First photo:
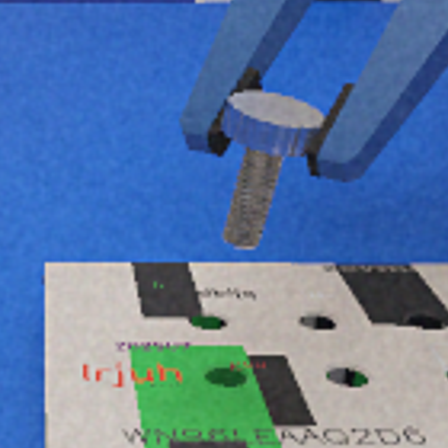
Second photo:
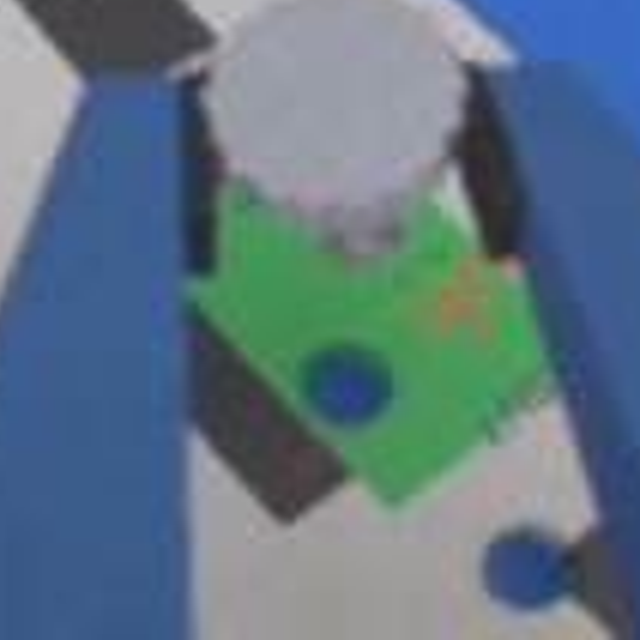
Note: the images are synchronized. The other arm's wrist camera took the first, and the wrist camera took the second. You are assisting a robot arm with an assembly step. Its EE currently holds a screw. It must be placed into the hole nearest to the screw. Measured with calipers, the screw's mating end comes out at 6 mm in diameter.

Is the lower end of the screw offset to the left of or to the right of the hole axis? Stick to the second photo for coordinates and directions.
Left
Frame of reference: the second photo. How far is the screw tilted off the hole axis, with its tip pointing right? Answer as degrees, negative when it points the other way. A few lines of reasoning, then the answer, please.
Tip at (360, 230)
20 mm back along its center line: (335, 103)
If it were straight, that would be at (395, 94)
The difference has a component of 55.3 px left
At about 18.06 px/mm, that's 55.3 / 18.06 = 3.1 mm
Its top leans asin(3.1 / 20) = 9° that way, so its tip points right
So: +9
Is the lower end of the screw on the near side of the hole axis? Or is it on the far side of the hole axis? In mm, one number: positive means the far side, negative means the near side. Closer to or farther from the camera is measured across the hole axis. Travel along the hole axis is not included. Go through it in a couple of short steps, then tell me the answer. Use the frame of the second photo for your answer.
The second photo: tip at (360, 230), hole at (348, 382)
The first photo: tip at (240, 240), hole at (226, 374)
Let g be the gap along the axis, d the offset away from the second photo's camera, and s the offset to the right in the second photo
s ≈ -2.2 mm
In the second photo it looks 10.1 mm out along the axis: 0.32 g + 0.95 d + 0.02 s = 10.1
In the first photo it looks 20.8 mm out along the axis: 0.87 g - 0.36 d + 0.33 s = 20.8
Solving: g = 25.6 mm, d = 2.1 mm
So: +2.1
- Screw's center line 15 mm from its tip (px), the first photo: (265, 151)
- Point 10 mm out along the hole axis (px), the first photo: (231, 321)
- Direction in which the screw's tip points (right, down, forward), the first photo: [-0.15, 0.84, 0.52]
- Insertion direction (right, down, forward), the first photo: [-0.01, 0.89, 0.45]
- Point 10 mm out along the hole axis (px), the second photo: (361, 342)
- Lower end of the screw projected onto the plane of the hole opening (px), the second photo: (327, 351)
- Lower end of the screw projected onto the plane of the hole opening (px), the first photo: (226, 383)
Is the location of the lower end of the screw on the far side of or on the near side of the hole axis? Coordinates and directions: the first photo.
Near side
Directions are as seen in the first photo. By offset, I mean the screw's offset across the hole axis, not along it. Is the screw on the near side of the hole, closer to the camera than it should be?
Yes
